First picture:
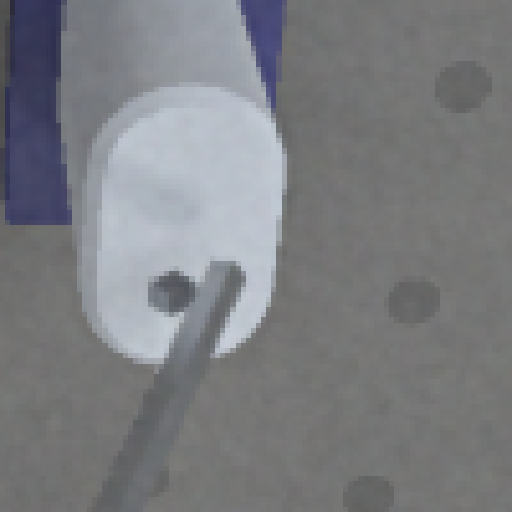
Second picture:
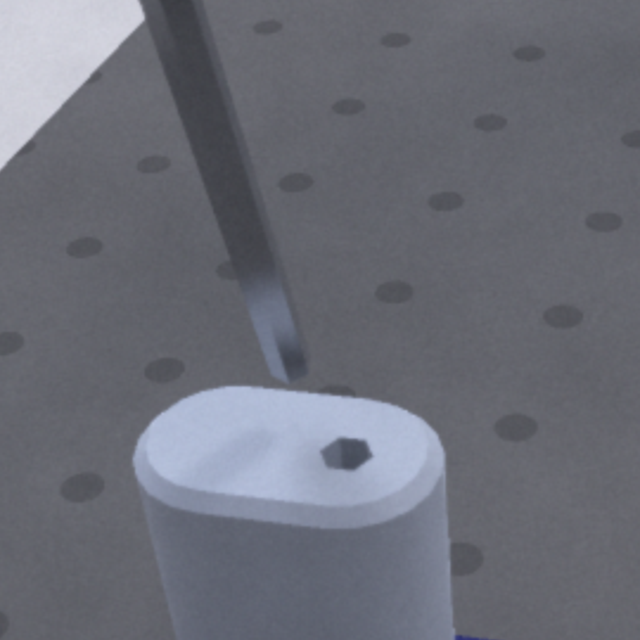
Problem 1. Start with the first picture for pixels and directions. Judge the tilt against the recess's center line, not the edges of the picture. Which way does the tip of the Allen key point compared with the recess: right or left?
Right
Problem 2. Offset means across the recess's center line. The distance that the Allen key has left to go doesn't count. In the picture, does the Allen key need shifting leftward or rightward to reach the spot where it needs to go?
It needs shifting leftward.
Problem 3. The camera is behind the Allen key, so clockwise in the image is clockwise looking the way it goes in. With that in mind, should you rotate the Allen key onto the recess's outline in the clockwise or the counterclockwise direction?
Rotate it in the counterclockwise direction.
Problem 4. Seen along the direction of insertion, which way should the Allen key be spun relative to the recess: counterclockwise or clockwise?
It should be spun counterclockwise.
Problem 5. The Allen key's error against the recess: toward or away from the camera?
Toward
